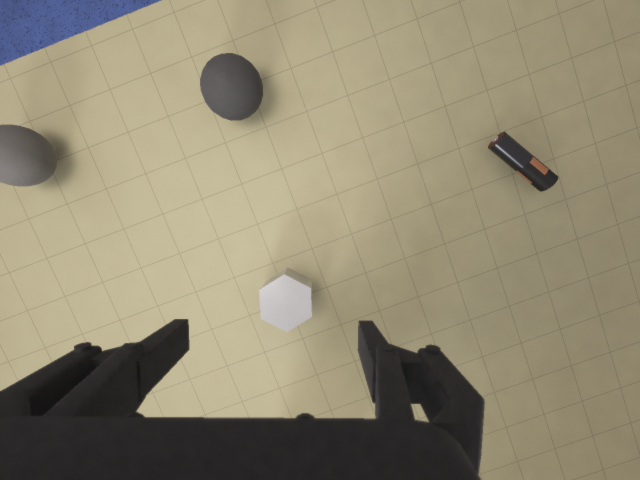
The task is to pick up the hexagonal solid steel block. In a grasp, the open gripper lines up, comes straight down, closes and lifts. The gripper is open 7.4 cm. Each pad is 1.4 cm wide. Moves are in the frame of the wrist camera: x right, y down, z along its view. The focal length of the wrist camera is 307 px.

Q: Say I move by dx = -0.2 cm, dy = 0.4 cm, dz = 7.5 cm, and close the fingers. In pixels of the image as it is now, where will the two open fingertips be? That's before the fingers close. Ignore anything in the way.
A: (232, 306) and (340, 307)

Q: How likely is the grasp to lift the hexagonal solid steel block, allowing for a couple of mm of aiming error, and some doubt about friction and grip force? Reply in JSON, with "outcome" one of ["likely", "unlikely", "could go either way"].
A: {"outcome": "could go either way"}
